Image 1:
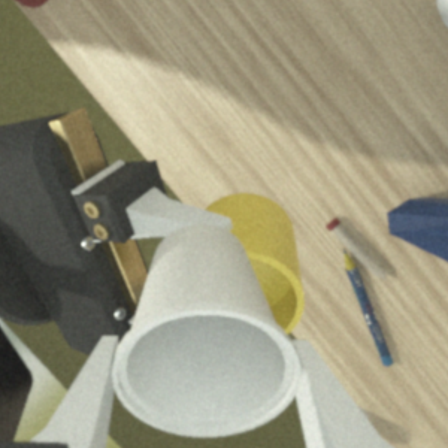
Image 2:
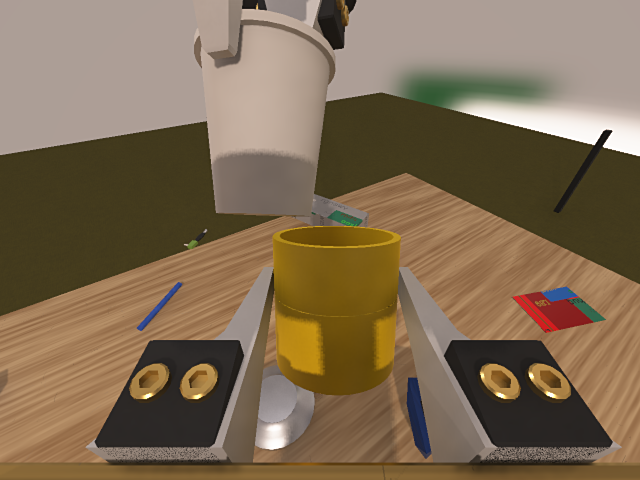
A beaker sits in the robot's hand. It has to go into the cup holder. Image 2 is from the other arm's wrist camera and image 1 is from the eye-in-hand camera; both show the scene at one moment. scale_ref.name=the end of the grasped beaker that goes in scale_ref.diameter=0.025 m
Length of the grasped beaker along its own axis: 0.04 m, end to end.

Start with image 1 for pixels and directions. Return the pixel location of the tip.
[199, 266]
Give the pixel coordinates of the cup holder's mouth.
[238, 305]
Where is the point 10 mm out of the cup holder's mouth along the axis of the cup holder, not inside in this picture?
[237, 327]
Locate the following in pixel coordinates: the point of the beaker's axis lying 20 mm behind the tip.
[201, 314]
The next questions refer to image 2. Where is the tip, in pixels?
[265, 214]
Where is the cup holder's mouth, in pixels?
[335, 234]
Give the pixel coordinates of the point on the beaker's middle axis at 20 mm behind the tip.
[266, 139]
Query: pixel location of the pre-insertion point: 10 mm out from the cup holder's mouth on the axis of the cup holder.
[336, 200]
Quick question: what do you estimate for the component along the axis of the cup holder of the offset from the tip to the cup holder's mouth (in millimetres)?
7
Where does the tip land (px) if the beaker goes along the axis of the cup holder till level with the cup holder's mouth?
[265, 238]
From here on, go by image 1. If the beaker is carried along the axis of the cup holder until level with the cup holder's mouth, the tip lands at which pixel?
[202, 253]
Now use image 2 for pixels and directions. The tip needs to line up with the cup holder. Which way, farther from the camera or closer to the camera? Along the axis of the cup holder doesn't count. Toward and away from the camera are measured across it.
Farther
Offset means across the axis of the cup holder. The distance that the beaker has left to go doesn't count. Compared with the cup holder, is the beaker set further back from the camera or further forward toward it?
Further forward
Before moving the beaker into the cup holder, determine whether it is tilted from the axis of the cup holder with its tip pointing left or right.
Left
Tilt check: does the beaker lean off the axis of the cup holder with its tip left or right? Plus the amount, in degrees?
2 degrees left
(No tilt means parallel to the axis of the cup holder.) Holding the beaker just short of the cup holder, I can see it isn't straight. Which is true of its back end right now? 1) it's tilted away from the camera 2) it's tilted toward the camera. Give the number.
1
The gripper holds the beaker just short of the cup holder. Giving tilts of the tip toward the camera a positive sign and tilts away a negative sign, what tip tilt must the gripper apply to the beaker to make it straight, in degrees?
-7°
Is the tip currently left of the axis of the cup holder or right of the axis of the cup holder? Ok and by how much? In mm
20 mm left
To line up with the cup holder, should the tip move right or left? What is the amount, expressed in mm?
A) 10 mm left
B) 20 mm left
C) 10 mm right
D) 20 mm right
D
